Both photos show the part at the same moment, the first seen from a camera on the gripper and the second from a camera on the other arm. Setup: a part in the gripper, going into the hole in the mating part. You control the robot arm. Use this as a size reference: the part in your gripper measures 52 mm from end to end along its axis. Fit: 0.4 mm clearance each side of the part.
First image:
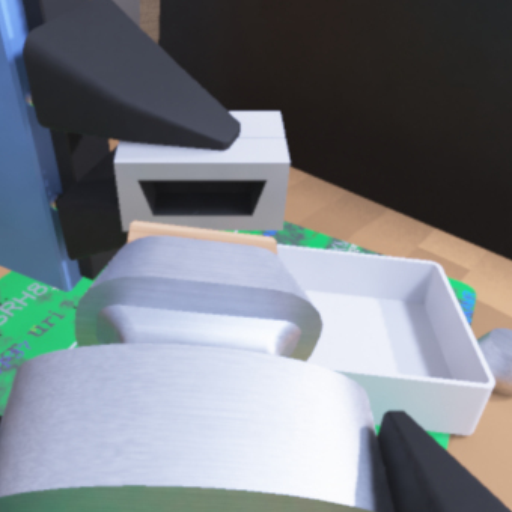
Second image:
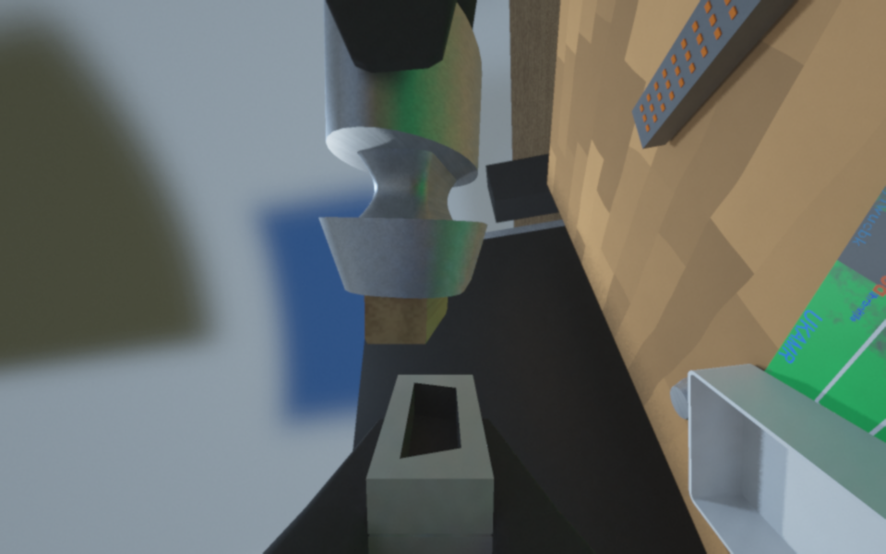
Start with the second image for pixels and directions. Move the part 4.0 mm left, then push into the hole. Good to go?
No. That move goes the wrong way. Roll the part 10° counterclockwise, as seen from its back end. Move the part 4.0 mm right. Then slide it straight in.
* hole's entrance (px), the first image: (202, 198)
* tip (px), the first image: (200, 246)
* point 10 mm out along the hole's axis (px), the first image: (202, 226)
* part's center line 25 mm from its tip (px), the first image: (198, 349)
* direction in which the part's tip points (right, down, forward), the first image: [-0.02, -0.63, 0.78]
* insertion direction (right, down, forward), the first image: [-0.02, -0.61, 0.79]
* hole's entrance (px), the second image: (433, 413)
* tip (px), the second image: (414, 324)
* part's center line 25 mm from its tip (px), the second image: (416, 207)
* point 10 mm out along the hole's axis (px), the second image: (433, 370)
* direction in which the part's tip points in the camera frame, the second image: [-0.03, 0.99, 0.14]
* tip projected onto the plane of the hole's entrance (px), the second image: (415, 413)
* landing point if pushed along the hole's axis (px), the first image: (201, 185)
